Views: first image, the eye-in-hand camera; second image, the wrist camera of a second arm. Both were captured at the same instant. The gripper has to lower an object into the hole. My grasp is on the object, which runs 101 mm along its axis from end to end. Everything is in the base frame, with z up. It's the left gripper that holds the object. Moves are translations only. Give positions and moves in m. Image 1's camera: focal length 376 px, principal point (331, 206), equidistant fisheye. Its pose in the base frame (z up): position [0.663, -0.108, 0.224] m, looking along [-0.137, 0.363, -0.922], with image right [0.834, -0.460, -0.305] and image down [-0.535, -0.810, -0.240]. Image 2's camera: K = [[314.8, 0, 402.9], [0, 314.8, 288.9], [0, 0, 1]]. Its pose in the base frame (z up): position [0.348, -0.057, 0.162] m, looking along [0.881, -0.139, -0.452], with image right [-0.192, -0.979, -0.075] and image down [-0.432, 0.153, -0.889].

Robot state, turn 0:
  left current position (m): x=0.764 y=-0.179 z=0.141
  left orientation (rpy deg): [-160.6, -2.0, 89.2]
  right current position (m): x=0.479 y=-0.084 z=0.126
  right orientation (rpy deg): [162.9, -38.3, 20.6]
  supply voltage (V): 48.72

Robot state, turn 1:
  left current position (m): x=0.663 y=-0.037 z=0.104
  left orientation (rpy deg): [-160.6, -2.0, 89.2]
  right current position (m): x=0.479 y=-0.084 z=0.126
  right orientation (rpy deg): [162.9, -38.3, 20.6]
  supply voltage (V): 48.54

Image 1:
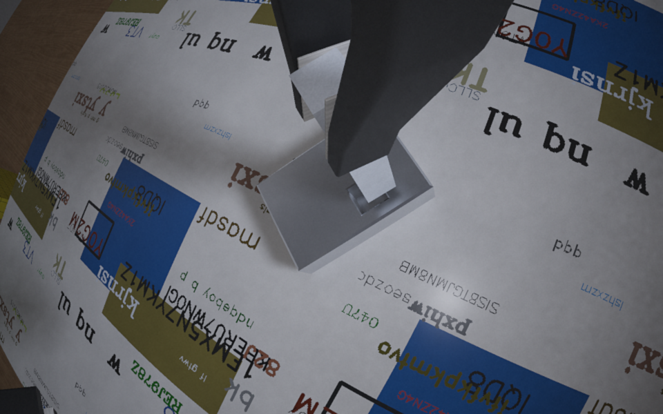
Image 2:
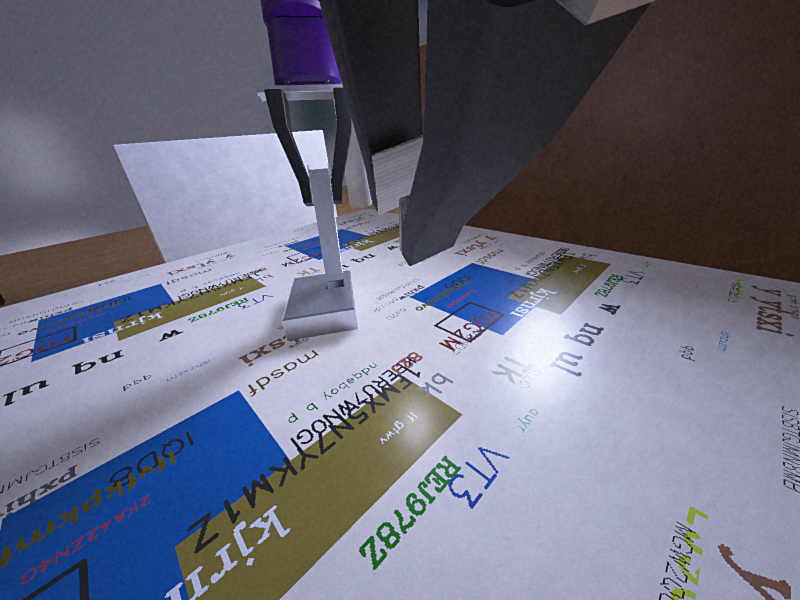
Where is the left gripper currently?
x=0.663 y=-0.037 z=0.104
